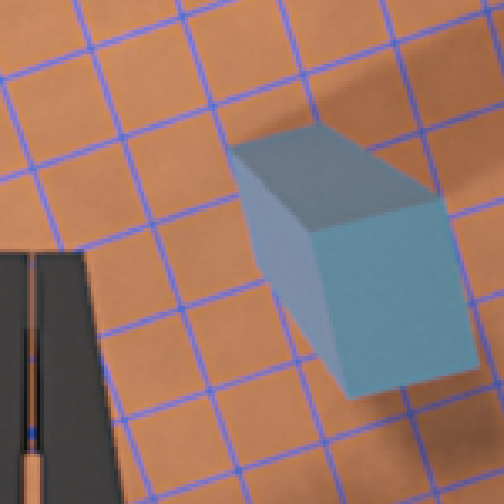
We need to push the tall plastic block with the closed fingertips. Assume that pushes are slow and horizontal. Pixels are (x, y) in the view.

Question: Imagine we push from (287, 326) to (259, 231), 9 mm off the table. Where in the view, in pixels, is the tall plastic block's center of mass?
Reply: (332, 238)

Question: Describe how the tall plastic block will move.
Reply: It slides, and turns clockwise by about 30° (seen from above).
